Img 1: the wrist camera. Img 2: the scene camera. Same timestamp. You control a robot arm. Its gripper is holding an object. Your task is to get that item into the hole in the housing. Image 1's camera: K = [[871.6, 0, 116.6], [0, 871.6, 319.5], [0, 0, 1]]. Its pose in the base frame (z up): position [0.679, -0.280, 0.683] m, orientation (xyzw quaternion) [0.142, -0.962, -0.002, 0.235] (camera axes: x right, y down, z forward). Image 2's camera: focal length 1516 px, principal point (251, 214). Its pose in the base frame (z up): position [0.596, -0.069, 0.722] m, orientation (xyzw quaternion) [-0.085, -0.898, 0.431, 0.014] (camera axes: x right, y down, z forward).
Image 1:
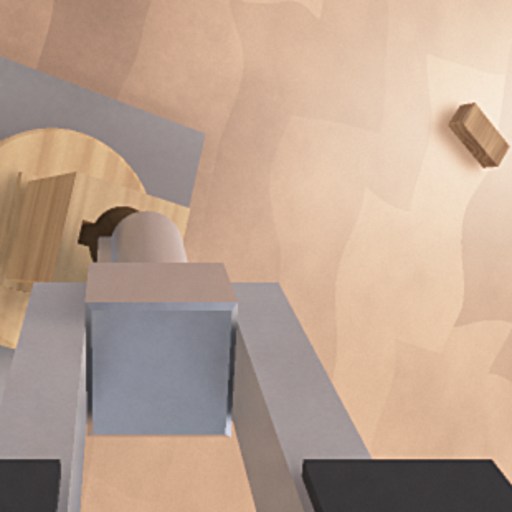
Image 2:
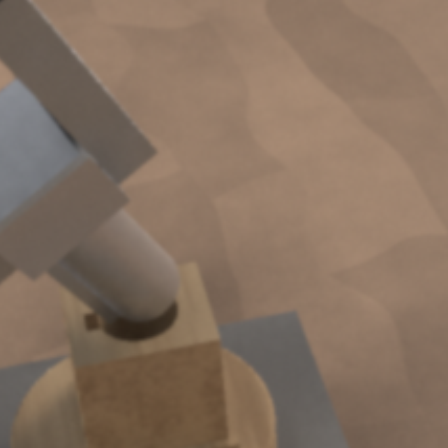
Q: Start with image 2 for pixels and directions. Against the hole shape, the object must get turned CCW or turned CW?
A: CW
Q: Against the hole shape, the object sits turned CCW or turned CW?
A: CCW
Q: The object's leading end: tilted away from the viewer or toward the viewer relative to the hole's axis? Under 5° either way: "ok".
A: away
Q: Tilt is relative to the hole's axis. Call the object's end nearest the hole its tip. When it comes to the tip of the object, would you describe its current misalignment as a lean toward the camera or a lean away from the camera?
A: Away
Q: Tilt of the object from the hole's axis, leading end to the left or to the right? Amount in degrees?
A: 18° right
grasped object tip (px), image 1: (146, 246)
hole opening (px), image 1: (123, 244)
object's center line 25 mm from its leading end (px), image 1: (150, 281)
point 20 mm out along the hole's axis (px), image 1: (166, 243)
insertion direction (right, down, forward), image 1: [-0.45, -0.07, 0.89]
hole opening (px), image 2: (137, 312)
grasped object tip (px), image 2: (143, 284)
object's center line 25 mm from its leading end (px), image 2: (98, 243)
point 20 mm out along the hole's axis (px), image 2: (128, 240)
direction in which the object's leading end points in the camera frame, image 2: [0.29, 0.37, 0.88]
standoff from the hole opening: 7.4 mm
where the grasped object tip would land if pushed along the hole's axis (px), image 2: (146, 310)
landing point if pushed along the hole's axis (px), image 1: (131, 246)
